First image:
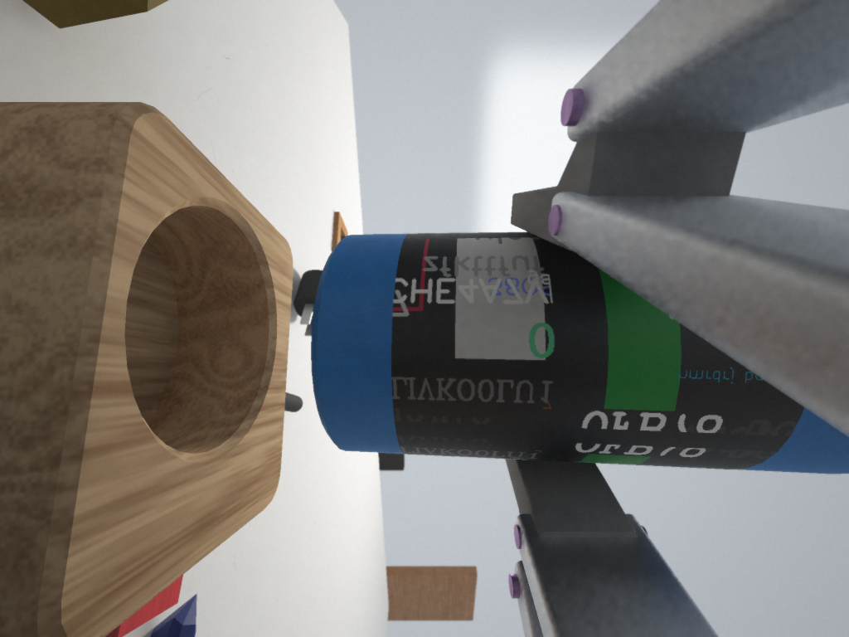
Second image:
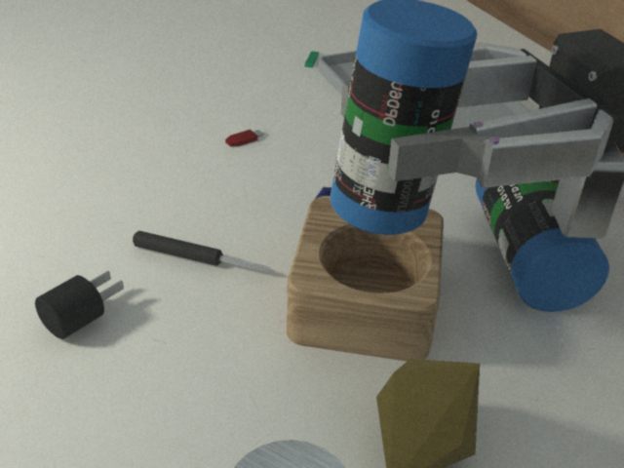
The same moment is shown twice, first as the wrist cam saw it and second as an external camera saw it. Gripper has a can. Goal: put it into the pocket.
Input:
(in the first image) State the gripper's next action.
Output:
Swing the can's tail end 6° away from the viewer, pivoting on its leading end. Shift the can 3.2 mm toward the top of the picture. Then push it straight in.
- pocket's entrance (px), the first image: (226, 328)
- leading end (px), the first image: (350, 340)
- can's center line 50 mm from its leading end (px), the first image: (543, 343)
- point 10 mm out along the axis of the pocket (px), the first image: (265, 328)
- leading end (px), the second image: (377, 207)
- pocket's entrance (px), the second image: (375, 255)
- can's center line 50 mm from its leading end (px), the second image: (395, 129)
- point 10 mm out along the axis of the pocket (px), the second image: (376, 241)
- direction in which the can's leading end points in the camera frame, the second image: [-0.13, 0.79, 0.60]
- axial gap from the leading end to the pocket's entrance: 32.2 mm
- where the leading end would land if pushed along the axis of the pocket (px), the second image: (373, 251)
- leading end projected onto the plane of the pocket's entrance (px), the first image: (228, 340)
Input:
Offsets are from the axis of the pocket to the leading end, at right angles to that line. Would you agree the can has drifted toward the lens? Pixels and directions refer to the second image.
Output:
No
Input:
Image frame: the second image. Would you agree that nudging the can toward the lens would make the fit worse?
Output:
No
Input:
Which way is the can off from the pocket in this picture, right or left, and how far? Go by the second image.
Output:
Left, 1.3 mm
